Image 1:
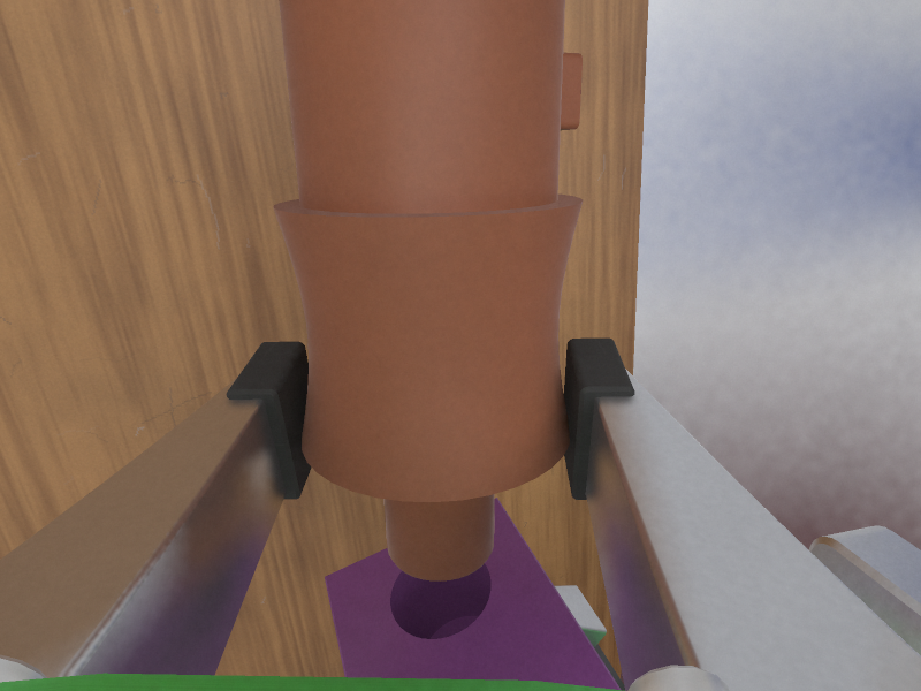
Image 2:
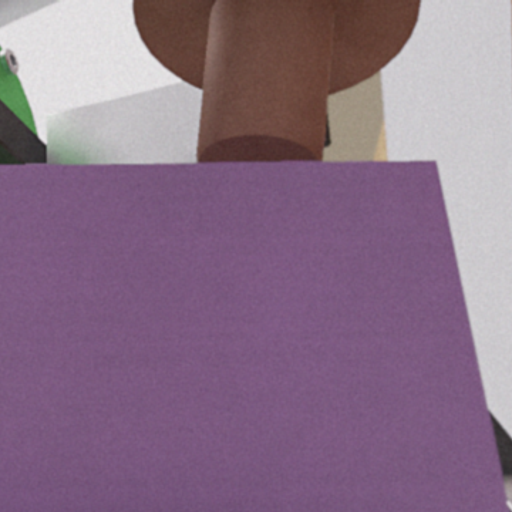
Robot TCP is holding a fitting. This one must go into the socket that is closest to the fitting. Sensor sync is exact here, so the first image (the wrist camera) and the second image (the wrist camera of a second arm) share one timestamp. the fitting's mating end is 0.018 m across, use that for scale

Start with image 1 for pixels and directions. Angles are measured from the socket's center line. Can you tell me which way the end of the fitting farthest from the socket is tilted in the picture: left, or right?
Right
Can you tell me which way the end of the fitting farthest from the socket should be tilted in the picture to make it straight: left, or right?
Left
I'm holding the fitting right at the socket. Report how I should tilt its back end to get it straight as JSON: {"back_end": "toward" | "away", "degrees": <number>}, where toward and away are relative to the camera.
{"back_end": "toward", "degrees": 8}
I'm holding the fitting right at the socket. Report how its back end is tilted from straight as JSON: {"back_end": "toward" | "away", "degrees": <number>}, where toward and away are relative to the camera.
{"back_end": "away", "degrees": 8}
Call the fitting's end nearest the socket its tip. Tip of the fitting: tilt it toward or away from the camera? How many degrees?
Away, 8°
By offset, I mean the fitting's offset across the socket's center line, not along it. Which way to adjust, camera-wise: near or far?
Far.
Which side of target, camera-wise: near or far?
Near.
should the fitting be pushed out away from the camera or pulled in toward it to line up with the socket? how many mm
pushed out away from the camera, 2 mm
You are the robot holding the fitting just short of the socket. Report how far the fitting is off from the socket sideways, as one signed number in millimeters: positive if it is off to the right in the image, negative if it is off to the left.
+3 mm
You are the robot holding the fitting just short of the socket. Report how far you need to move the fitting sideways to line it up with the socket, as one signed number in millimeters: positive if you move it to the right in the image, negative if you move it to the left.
-3 mm
